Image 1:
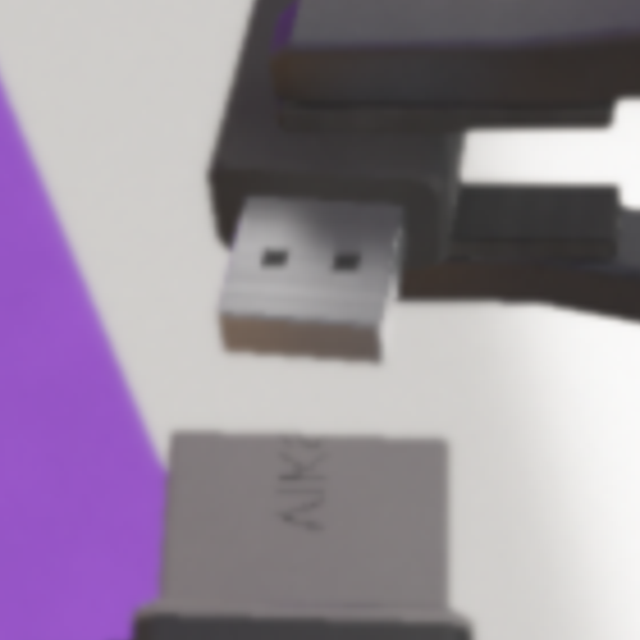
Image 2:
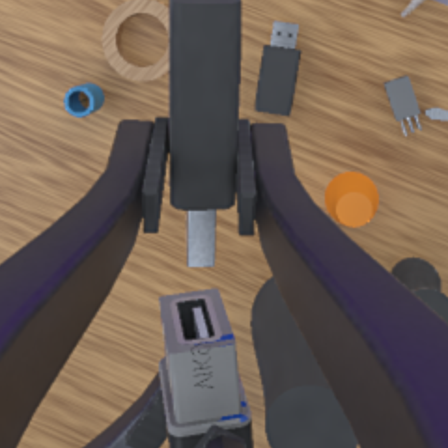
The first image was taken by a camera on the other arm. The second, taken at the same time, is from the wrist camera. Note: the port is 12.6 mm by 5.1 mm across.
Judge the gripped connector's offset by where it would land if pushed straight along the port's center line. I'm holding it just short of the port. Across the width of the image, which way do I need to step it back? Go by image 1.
To the right.
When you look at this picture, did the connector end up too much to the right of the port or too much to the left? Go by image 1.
left
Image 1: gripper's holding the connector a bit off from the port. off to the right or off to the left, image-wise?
to the left
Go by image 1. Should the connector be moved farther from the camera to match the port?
No
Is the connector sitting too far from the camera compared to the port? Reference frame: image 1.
Yes
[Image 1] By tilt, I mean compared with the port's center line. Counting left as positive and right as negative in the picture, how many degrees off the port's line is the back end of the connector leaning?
-7.9°
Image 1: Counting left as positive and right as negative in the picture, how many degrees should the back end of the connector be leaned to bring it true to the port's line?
7.9°
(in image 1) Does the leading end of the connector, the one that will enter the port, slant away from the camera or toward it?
toward
